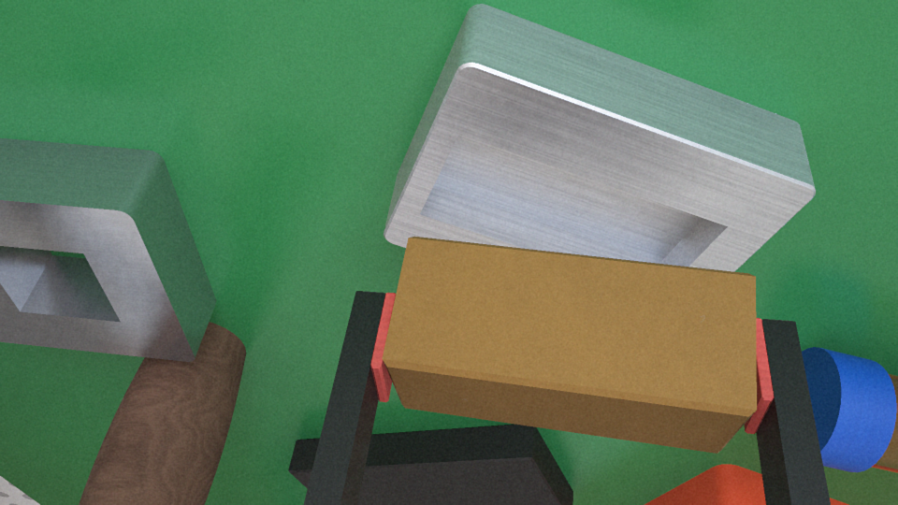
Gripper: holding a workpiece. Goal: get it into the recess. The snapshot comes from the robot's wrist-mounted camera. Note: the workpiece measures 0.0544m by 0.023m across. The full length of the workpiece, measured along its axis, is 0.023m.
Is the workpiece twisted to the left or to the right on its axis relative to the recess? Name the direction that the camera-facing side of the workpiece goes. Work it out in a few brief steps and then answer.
Across its leading end, its midline runs from [421, 265] to [732, 301]
Matched to the recess, that would run from [426, 239] to [708, 323]
So it's rolled about 22° to the left
Answer: left

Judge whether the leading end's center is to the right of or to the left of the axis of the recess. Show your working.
Leading end at [572, 282], recess at [569, 220]
Gap along the axis ≈ 23.0 mm
Pushed straight in, it lands at [575, 187]
Its miss has a component of 4.7 px to the right
Scale that way ≈ 5.23 px/mm
Offset = 4.7 / 5.23 = 0.9 mm
Answer: right

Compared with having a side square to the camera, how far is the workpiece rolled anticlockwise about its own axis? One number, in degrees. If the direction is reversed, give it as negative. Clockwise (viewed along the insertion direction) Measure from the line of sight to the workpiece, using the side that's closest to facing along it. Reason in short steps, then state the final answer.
Across its leading end, its midline runs from [421, 265] to [732, 301]
Square to the camera, that would run from [422, 265] to [733, 301]
So it's rolled about 1° clockwise
Answer: -1

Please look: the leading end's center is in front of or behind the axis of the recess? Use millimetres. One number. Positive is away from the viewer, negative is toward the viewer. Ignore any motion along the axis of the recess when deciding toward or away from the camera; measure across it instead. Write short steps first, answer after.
Leading end at [572, 282], recess at [569, 220]
Gap along the axis ≈ 23.0 mm
Pushed straight in, it lands at [575, 187]
Its miss has a component of 33.0 px toward the viewer
Scale that way ≈ 3.58 px/mm
Offset = 33.0 / 3.58 = 9.2 mm
Answer: -9.2

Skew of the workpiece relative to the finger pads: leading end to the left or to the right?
right

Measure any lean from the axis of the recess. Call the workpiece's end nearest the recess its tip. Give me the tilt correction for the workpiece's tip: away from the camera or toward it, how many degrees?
Away from the camera, 13°

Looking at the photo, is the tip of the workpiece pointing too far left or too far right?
It's pointing too far right.

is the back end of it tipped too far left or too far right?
left
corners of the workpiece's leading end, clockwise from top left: [414, 236], [748, 273], [718, 326], [428, 290]
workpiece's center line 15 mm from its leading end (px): [563, 365]
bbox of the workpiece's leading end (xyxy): [414, 236, 748, 326]
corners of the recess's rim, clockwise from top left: [459, 133], [727, 226], [662, 293], [419, 214]
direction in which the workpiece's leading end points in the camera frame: [0.17, -0.88, 0.45]
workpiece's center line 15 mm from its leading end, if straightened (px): [570, 356]
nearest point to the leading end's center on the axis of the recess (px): [566, 314]
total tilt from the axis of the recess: 13°
